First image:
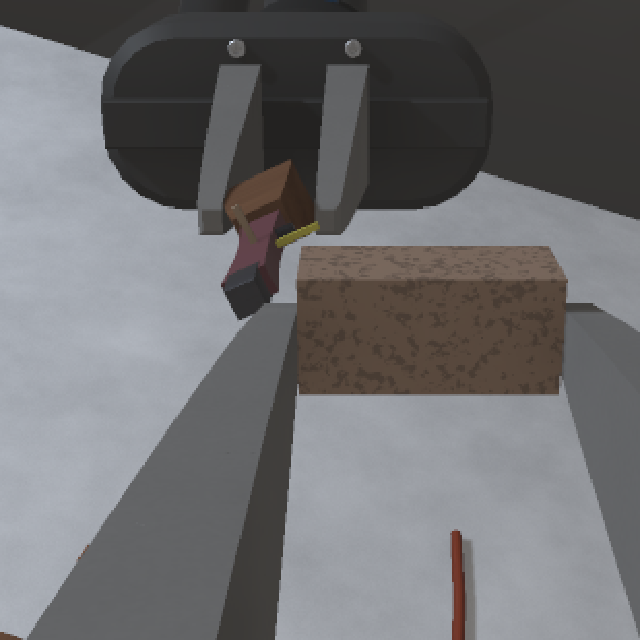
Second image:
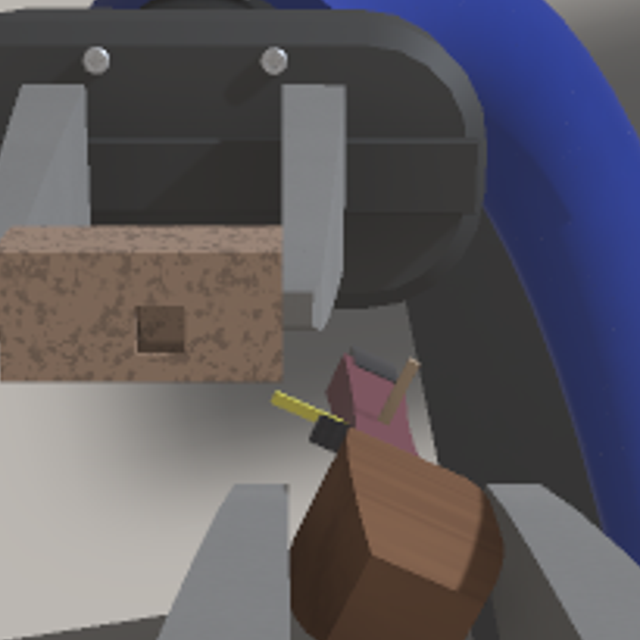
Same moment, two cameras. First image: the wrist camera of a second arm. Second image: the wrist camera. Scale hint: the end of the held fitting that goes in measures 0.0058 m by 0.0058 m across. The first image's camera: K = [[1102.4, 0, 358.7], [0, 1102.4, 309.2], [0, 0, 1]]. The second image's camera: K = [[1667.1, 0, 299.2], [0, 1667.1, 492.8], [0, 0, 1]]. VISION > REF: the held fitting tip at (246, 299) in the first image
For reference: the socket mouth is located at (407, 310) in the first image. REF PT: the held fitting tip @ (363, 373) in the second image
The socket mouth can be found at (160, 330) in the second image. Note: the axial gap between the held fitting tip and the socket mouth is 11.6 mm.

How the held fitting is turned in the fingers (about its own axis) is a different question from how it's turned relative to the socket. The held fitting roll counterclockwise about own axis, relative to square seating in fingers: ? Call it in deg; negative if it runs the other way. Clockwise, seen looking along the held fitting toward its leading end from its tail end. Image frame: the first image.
-25
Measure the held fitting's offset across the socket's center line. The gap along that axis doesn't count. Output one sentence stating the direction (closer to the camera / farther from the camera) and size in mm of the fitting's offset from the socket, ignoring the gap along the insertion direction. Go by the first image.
The fitting is 5 mm farther from the camera.
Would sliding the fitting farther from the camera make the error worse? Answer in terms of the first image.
Yes
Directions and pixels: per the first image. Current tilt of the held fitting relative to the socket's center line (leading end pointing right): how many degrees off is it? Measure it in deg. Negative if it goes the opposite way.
0
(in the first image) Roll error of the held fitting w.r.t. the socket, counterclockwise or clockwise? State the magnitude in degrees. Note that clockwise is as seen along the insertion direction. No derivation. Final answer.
Clockwise, 25°
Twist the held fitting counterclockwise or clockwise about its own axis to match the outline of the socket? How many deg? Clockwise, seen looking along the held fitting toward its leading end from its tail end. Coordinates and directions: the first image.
Counterclockwise, 25°
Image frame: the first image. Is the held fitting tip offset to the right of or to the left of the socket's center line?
Left
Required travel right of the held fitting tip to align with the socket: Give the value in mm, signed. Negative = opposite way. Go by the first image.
+26
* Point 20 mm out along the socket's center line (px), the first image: (402, 269)
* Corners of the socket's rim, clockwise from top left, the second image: (135, 306), (183, 307), (184, 353), (136, 353)
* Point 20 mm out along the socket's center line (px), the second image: (148, 373)
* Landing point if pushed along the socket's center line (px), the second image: (359, 348)
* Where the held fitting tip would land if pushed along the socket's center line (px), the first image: (239, 325)
